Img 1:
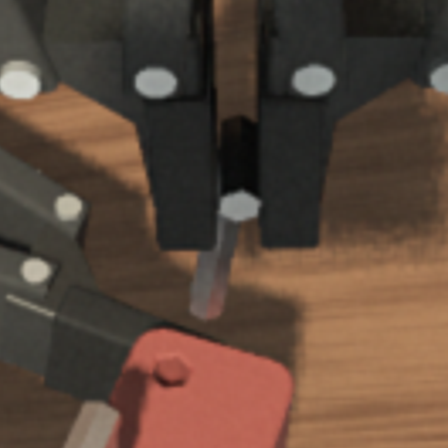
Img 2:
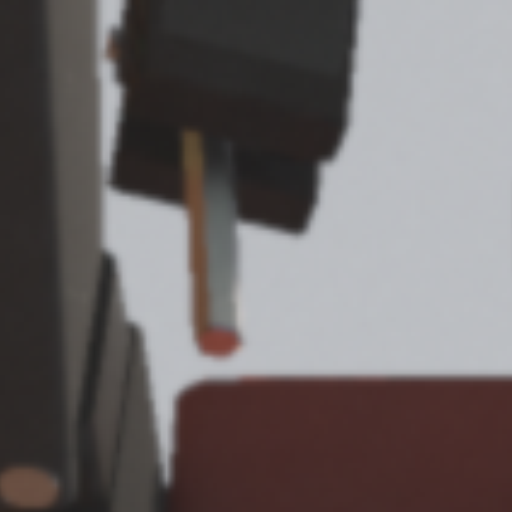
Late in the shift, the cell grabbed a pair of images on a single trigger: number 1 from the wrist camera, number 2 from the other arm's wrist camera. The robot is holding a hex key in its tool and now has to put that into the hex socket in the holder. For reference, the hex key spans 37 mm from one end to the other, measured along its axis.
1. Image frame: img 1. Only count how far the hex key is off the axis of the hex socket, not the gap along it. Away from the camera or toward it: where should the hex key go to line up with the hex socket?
Toward it
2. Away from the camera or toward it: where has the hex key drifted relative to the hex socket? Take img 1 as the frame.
Away from it
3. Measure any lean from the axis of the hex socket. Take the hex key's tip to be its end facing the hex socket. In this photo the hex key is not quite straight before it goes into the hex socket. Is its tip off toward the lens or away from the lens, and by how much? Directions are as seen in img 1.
Toward the lens, 4°
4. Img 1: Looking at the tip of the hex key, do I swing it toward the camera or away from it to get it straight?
Away
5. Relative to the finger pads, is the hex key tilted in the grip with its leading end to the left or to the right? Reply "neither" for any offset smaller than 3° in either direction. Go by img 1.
Left
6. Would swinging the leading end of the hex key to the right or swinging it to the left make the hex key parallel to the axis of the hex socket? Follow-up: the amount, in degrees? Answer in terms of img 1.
Right, 6°
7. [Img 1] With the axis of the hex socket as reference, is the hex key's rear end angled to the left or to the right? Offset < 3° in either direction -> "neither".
Right
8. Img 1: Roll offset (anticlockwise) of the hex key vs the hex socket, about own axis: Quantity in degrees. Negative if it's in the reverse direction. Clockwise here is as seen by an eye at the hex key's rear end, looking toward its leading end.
18
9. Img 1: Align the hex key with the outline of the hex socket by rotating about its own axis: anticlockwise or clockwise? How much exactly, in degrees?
Clockwise, 18°
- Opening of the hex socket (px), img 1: (171, 370)
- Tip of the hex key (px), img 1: (204, 307)
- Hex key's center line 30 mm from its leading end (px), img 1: (233, 165)
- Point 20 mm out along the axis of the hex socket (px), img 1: (171, 292)
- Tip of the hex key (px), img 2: (218, 343)
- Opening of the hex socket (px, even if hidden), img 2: (255, 417)
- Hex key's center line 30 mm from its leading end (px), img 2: (207, 145)
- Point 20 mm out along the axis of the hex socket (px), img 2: (263, 260)
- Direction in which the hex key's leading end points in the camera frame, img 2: [0.10, 0.82, -0.57]
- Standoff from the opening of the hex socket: 12.1 mm
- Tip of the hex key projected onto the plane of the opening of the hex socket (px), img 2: (212, 440)
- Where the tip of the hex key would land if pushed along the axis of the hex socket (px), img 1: (202, 353)
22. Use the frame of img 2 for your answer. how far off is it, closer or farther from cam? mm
farther, 4.2 mm
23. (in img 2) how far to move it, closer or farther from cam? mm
closer, 4.2 mm
